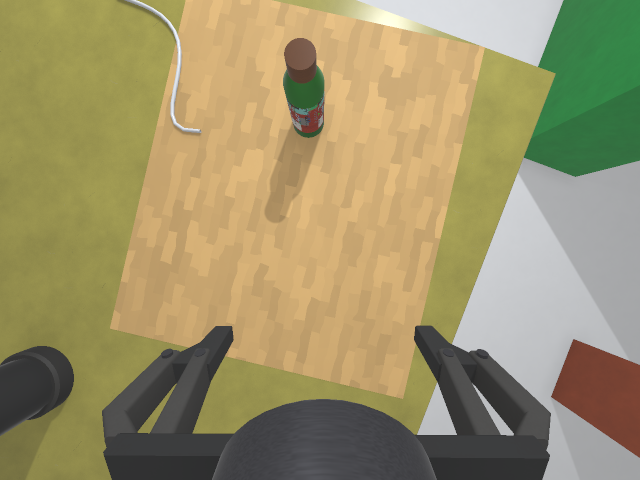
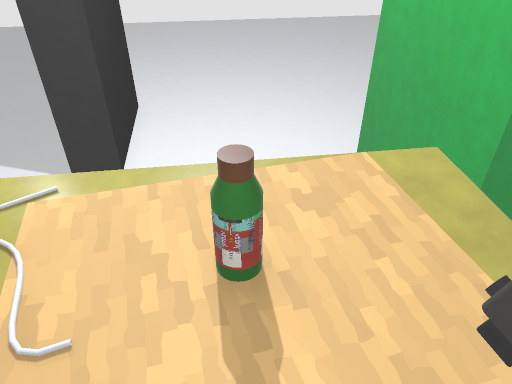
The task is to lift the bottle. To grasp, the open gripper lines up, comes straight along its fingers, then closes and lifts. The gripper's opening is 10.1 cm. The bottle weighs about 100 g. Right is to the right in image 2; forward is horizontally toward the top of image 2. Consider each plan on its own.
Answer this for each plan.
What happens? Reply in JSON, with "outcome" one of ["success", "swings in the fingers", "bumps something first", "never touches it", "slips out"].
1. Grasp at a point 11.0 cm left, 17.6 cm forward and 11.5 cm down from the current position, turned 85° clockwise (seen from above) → {"outcome": "success"}
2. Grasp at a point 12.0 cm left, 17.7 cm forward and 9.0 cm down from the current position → {"outcome": "success"}
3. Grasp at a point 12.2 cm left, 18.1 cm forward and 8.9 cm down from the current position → {"outcome": "success"}
